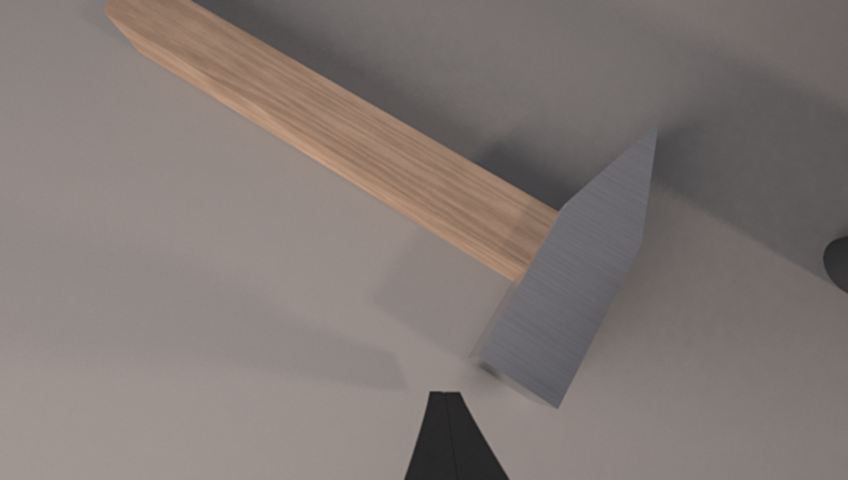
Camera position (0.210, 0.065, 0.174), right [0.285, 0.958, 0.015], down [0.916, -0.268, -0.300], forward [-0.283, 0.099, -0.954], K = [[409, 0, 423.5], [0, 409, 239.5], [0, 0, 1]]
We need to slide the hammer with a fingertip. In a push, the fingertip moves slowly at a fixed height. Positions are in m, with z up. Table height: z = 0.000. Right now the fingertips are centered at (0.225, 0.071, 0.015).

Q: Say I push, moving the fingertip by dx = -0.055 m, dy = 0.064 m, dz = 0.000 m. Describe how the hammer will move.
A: It slides along with almost no turn.

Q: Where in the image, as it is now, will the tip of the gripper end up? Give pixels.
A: (551, 220)

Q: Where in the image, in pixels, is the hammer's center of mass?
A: (535, 254)

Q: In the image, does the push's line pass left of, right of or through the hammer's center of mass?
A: Through it

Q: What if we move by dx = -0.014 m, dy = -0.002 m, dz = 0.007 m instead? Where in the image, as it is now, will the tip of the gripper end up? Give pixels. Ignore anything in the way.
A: (427, 368)

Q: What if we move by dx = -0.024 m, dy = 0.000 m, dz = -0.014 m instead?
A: (424, 342)

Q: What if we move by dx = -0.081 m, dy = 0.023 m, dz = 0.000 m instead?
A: (438, 192)
